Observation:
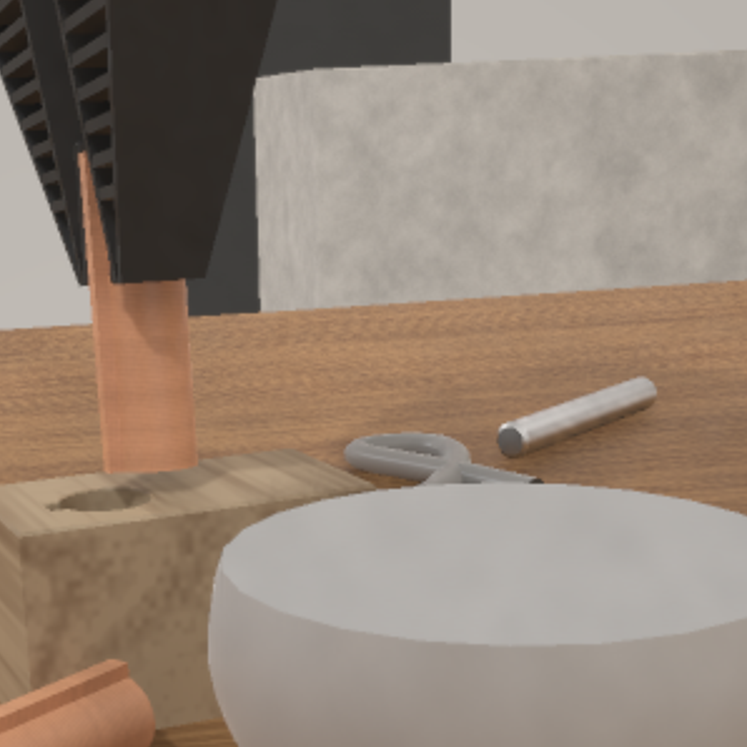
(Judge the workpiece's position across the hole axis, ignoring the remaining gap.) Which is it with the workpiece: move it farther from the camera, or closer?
Move it closer to the camera, 5.6 mm.
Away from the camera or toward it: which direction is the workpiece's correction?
Toward the camera.
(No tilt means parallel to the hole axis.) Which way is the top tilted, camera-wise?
Away from the camera.
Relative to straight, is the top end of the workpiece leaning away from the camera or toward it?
It leans 6 degrees away from the camera.
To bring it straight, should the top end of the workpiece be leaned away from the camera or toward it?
Lean it 6 degrees toward the camera.
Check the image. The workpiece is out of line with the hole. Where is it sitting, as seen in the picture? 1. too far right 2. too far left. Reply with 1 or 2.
1
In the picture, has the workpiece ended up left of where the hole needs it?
No
